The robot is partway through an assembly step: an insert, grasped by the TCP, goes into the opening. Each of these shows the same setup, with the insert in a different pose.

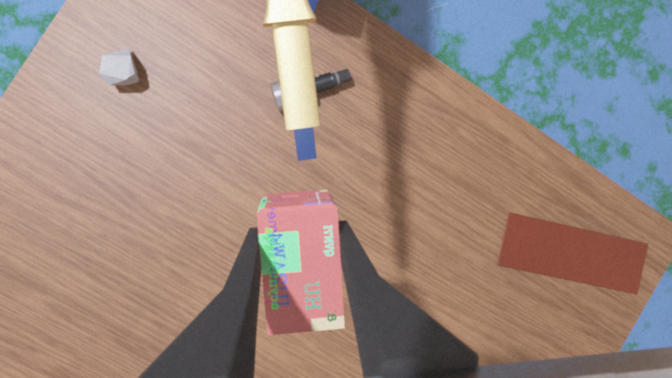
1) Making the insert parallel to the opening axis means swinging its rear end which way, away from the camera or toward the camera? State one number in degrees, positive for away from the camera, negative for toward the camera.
0

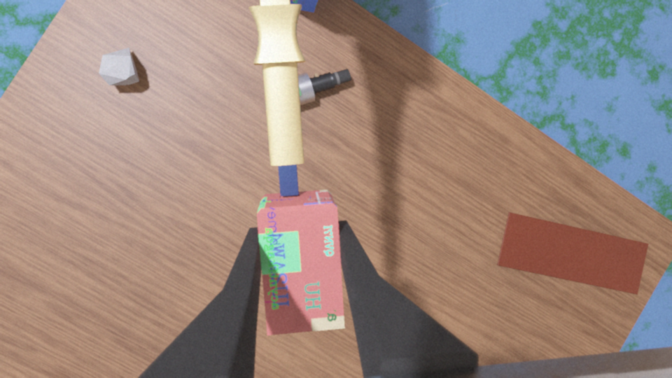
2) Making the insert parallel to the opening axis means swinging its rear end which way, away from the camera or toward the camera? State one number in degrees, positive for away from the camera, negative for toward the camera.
0
